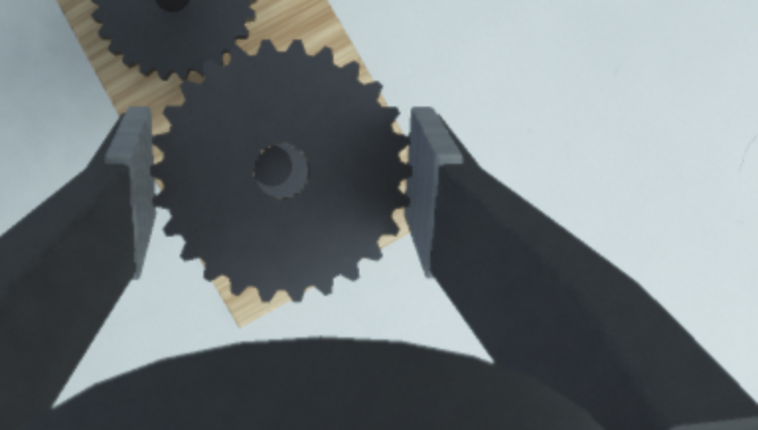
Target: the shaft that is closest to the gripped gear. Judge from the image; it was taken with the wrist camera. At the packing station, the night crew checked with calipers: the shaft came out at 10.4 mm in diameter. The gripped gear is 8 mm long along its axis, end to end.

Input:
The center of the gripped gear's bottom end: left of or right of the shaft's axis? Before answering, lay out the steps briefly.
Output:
Leading end at [280, 171], shaft at [271, 165]
Gap along the axis ≈ 39.5 mm
Pushed straight on, it lands at [277, 170]
Its miss has a component of 5.5 px right
Scale that way ≈ 3.93 px/mm
Offset = 5.5 / 3.93 = 1.4 mm
Answer: Right

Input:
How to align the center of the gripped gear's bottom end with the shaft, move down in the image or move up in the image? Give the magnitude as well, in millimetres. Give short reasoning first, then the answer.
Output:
Leading end at [280, 171], shaft at [271, 165]
Gap along the axis ≈ 39.5 mm
Pushed straight on, it lands at [277, 170]
Its miss has a component of 4.6 px down in the image
Scale that way ≈ 3.93 px/mm
Offset = 4.6 / 3.93 = 1.2 mm
Answer: Up, 1.2 mm

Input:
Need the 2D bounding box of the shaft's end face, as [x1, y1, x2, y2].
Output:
[251, 145, 291, 186]

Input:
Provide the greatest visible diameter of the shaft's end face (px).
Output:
41 px

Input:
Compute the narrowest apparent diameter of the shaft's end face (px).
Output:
40 px

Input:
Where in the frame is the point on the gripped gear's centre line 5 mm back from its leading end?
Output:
[281, 171]

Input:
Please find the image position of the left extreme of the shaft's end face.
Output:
[251, 165]

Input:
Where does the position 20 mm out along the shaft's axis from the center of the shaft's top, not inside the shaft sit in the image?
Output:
[272, 165]

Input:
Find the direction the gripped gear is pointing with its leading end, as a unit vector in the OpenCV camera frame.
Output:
[0.00, -0.01, 1.00]

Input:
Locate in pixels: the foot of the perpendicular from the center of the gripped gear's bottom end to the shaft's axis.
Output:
[274, 165]
